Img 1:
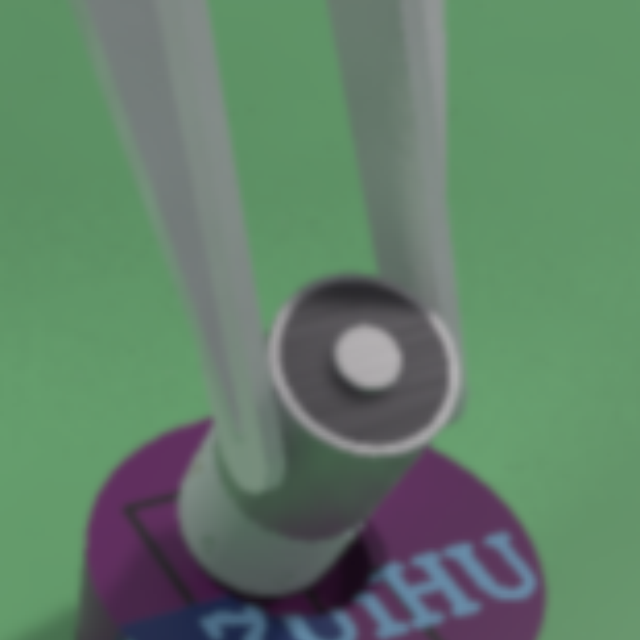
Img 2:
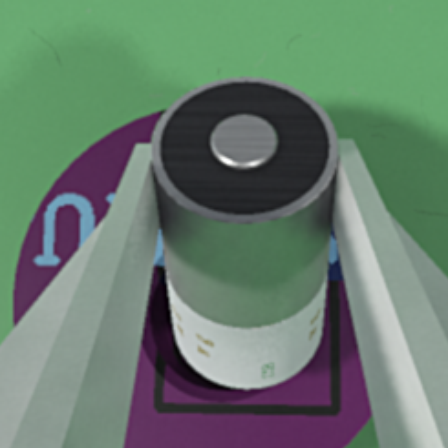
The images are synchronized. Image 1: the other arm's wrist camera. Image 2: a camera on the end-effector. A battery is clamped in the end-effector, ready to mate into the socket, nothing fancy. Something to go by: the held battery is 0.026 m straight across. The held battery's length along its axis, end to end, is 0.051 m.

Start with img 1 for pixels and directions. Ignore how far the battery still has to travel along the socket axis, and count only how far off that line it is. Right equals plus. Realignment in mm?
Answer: 5.4 mm

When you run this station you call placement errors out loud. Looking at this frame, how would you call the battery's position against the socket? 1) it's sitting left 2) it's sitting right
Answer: 1

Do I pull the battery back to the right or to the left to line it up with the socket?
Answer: right

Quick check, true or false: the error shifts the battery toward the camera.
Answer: True

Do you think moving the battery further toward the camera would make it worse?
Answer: Yes

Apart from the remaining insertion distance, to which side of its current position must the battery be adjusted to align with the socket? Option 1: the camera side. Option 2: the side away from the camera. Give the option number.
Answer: 2

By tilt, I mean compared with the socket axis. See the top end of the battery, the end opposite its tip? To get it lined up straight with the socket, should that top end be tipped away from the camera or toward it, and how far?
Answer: Away from the camera, 23 degrees.

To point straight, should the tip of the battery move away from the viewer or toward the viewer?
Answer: toward

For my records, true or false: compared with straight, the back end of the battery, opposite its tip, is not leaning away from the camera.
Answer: True

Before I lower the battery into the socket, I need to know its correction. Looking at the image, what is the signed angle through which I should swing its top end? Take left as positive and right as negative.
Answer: 11°

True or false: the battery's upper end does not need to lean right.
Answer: true
